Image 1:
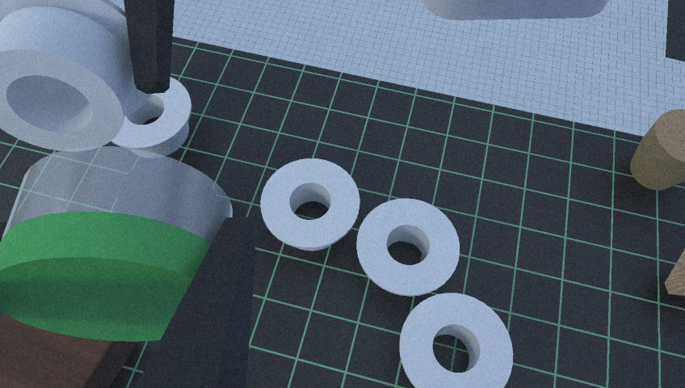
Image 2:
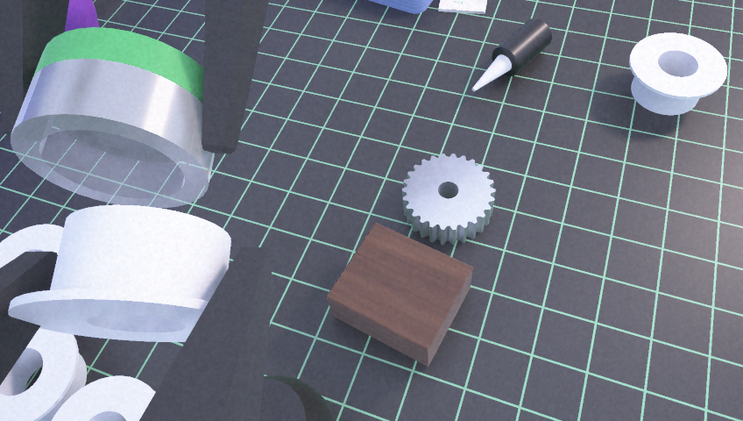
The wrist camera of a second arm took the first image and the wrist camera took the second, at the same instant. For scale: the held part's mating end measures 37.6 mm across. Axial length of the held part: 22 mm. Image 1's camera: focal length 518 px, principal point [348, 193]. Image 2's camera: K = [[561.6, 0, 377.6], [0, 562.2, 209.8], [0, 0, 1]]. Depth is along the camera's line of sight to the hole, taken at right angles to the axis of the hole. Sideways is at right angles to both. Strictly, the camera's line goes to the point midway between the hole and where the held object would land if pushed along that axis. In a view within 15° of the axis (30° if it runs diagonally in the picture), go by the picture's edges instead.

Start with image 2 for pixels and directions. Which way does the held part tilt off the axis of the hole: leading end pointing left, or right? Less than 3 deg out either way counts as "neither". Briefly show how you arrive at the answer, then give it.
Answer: Leading end at [151, 234]
20 mm back along its center line: [138, 316]
If it were straight, that would be at [132, 314]
The difference has a component of 6.3 px right
At about 4.66 px/mm, that's 6.3 / 4.66 = 1.4 mm
Its back end leans asin(1.4 / 20) = 4° that way, so its leading end points left
Answer: left

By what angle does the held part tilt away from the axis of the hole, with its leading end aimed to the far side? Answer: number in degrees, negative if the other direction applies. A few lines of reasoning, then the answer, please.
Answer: Leading end at [151, 234]
20 mm back along its center line: [138, 316]
If it were straight, that would be at [132, 314]
The difference has a component of 0.9 px to the far side
At about 1.06 px/mm, that's 0.9 / 1.06 = 0.8 mm
Its back end leans asin(0.8 / 20) = 2° that way, so its leading end points to the near side
Answer: -2

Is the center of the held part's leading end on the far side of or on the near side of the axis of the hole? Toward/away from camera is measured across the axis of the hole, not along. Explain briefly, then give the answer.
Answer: Image 2: leading end at [151, 234], hole at [114, 168]
Image 1: leading end at [50, 105], hole at [133, 207]
Let g be the gap along the axis, d the offset away from image 2's camera, and s the offset to the right in image 2
s ≈ 12.8 mm
In image 2 it looks 13.4 mm out along the axis: 0.9 g + 0.44 d - 0.02 s = 13.4
In image 1 it looks -26.3 mm across the axis (right is positive): 0.83 d - 0.56 s = -26.3
Solving: g = 26.4 mm, d = -23.1 mm
Answer: near side

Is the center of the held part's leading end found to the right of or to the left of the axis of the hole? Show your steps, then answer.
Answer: Leading end at [151, 234], hole at [114, 168]
Gap along the axis ≈ 26.4 mm
Pushed straight in, it lands at [173, 143]
Its miss has a component of 50.3 px right
Scale that way ≈ 3.93 px/mm
Offset = 50.3 / 3.93 = 12.8 mm
Answer: right
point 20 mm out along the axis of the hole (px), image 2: [96, 231]
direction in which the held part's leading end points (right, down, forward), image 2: [0.00, -0.93, 0.38]
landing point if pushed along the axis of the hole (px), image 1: [22, 183]
